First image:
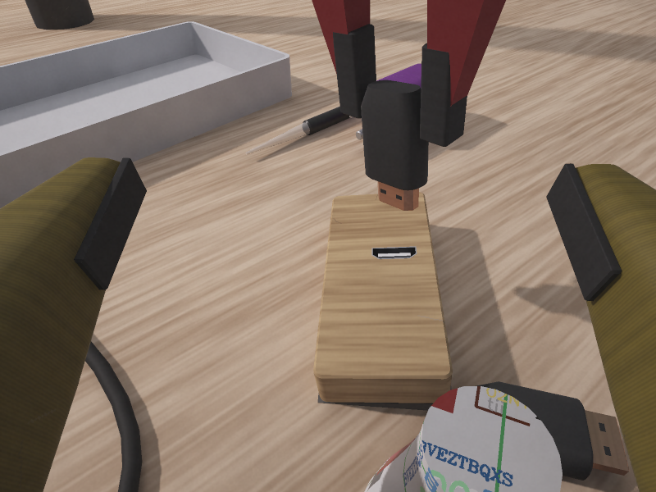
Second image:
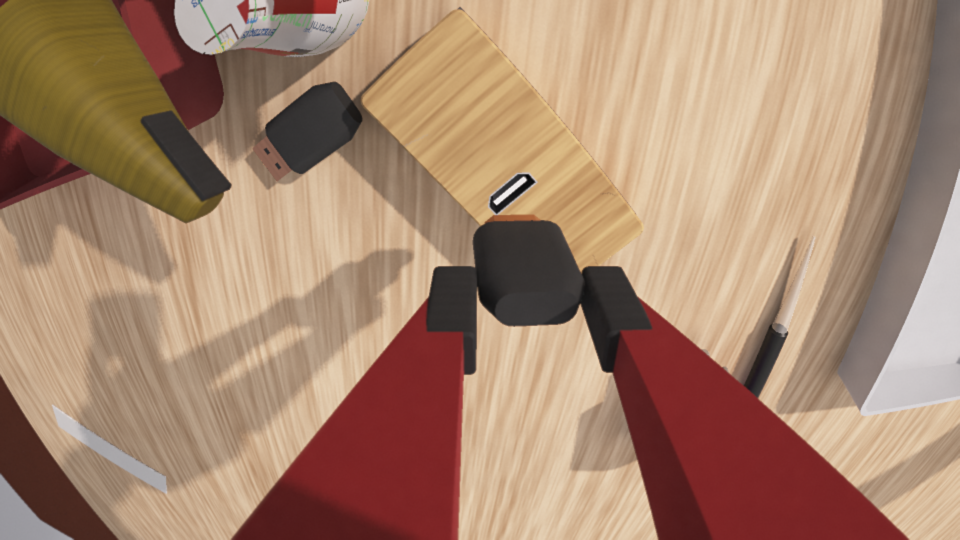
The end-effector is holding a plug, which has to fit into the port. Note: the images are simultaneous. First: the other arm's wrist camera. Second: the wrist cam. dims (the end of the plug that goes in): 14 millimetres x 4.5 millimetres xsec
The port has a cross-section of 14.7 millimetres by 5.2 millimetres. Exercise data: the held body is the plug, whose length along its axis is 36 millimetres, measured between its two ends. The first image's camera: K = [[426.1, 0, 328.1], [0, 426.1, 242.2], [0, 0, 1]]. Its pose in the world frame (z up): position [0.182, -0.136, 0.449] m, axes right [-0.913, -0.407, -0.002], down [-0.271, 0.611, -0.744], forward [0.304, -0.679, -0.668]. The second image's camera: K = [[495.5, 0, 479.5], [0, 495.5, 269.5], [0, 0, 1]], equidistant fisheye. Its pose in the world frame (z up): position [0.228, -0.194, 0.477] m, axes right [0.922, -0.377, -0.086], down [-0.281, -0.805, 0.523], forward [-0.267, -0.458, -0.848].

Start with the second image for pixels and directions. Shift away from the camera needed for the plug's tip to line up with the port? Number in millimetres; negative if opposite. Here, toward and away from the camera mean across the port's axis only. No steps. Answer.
-1
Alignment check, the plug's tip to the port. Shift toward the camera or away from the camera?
Toward
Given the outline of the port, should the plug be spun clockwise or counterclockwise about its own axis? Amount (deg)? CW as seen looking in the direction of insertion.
Counterclockwise, 42°
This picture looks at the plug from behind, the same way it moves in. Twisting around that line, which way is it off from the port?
Clockwise.
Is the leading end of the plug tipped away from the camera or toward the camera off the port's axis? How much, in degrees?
Toward, 4°
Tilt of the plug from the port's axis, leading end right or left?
Left
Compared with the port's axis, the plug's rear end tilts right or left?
Right
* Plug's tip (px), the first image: (396, 203)
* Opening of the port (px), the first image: (394, 253)
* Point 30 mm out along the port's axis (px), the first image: (392, 180)
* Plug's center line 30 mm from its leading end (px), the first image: (393, 109)
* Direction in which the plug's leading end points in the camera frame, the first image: [0.11, 0.80, 0.59]
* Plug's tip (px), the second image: (513, 222)
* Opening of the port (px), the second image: (510, 191)
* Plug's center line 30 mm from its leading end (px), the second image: (532, 290)
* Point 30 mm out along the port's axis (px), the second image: (517, 233)
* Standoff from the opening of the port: 21 mm
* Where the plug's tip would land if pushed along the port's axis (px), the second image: (508, 195)
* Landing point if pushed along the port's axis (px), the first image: (396, 252)
